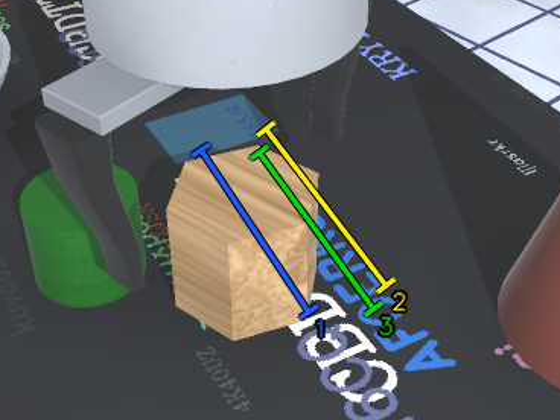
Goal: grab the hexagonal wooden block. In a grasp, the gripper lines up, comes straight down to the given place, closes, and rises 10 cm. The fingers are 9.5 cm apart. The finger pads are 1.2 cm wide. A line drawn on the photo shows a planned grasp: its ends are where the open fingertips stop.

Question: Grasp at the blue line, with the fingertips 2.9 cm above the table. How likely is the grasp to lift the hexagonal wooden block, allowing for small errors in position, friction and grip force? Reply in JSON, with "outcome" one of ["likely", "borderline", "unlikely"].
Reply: {"outcome": "likely"}
